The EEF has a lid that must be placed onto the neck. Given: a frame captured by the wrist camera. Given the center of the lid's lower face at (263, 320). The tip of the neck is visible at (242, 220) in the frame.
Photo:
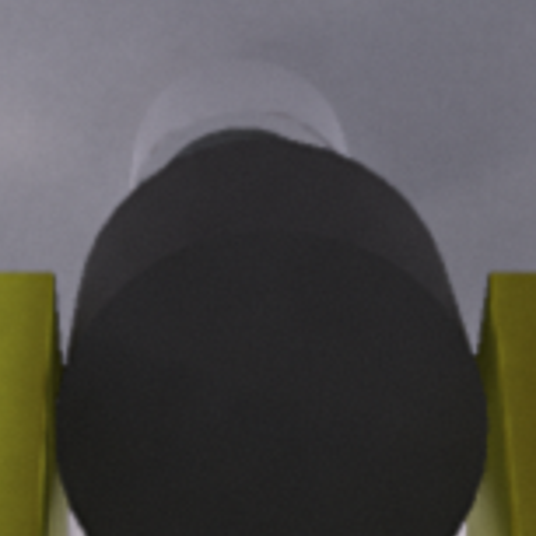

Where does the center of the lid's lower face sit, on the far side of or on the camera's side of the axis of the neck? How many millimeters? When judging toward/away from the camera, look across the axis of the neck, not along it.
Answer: 1.3 mm to the camera's side

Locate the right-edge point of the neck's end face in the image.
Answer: (358, 214)

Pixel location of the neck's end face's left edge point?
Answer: (126, 226)

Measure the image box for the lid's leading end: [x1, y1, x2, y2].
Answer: [76, 137, 451, 493]

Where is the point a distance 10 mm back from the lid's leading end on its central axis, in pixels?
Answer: (267, 375)

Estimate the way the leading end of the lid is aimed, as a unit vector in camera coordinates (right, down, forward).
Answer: [0.00, -0.32, 0.95]

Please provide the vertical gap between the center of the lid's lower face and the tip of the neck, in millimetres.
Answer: 27.2

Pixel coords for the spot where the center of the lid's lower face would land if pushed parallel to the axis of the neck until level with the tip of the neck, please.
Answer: (256, 201)
